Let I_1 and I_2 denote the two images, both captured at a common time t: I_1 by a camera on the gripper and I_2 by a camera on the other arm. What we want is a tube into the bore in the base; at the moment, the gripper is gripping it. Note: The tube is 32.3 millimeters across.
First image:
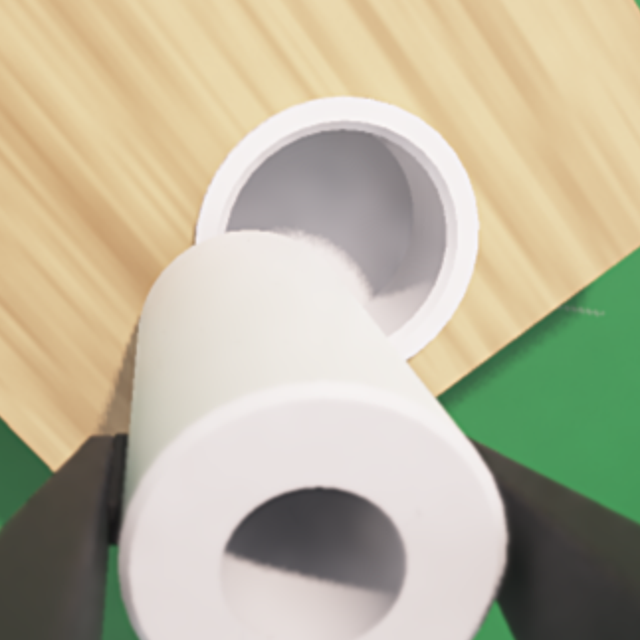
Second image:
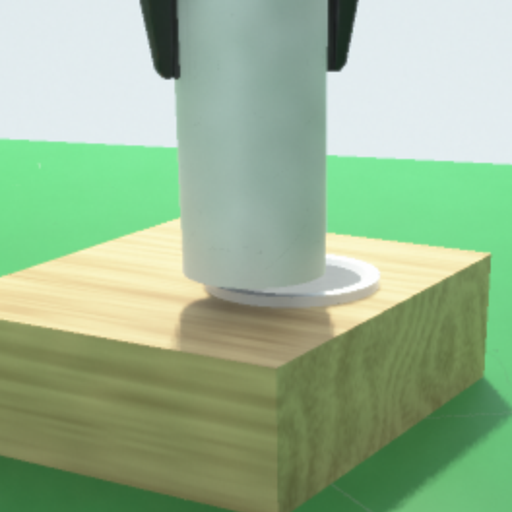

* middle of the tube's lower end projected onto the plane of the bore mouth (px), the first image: [243, 332]
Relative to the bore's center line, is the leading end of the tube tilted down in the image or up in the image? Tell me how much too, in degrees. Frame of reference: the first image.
0 degrees
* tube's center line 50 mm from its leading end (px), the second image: [249, 31]
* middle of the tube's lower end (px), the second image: [254, 270]
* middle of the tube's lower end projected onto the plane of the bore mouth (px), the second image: [254, 292]
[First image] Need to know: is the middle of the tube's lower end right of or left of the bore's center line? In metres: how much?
left, 0.0133 m
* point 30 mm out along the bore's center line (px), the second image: [290, 142]
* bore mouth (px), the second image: [291, 273]
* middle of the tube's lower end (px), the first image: [246, 341]
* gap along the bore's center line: 0.0050 m
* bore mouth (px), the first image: [336, 248]
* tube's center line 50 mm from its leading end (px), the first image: [284, 474]
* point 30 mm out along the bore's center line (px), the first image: [377, 295]
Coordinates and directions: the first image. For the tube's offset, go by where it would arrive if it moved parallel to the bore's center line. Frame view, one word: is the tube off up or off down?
down
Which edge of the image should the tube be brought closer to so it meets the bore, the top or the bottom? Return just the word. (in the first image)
top
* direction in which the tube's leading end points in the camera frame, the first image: [0.00, -0.40, 0.92]
